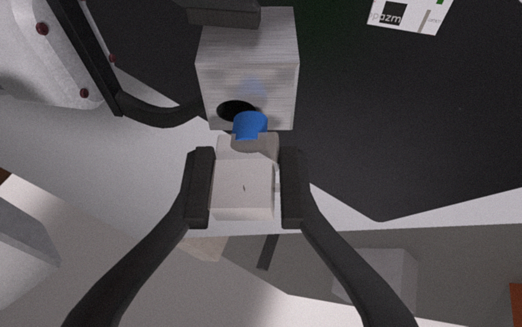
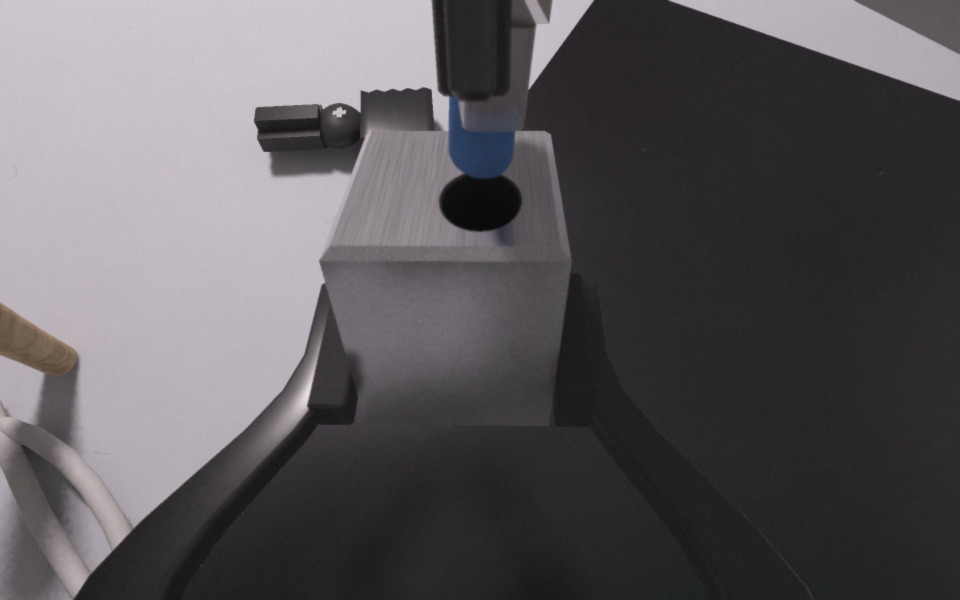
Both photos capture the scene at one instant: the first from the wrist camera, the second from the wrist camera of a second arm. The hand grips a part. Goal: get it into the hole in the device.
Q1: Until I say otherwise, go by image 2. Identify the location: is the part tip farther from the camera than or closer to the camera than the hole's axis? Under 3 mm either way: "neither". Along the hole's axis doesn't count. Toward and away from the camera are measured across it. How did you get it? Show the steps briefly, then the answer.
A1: Image 2: tip at (480, 154), hole at (480, 199)
Image 1: tip at (250, 118), hole at (236, 111)
Let g be the gap along the axis, d the offset away from image 2's camera, and s the offset to the right in image 2
s ≈ 0.1 mm
In image 2 it looks 7.0 mm out along the axis: 0.84 g + 0.54 d = 7.0
In image 1 it looks 6.1 mm across the axis (right is positive): 0.99 d + 0.17 s = 6.1
Solving: g = 4.4 mm, d = 6.1 mm
Answer: farther
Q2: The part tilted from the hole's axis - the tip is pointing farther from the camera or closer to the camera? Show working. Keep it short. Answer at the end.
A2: If it were straight, the part would be seen about 62° from end-on
It's seen about 59° from end-on
Its back end leans 62 - 59 = 3° closer to the camera, so its tip points farther from the camera
Answer: farther
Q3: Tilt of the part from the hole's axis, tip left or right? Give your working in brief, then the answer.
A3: Tip at (480, 154)
10 mm back along its center line: (484, 92)
If it were straight, that would be at (479, 91)
The difference has a component of 4.7 px right
At about 6.94 px/mm, that's 4.7 / 6.94 = 0.7 mm
Its back end leans asin(0.7 / 10) = 4° that way, so its tip points left
Answer: left
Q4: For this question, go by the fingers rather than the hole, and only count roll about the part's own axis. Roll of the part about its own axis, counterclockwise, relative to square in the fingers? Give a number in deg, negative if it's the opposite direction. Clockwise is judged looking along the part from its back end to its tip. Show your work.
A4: Across its tip, its midline runs from (450, 154) to (509, 153)
Square in the fingers, that would run from (450, 152) to (510, 156)
So it's rolled about 8° counterclockwise
Answer: 8
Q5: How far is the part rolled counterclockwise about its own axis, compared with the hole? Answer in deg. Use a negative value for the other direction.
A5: 7
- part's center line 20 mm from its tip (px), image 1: (246, 160)
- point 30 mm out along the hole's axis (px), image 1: (231, 171)
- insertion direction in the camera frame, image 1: [0.00, -0.81, 0.59]
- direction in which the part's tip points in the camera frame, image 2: [-0.06, 0.68, 0.73]
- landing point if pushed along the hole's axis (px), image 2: (480, 178)
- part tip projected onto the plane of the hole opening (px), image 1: (251, 111)
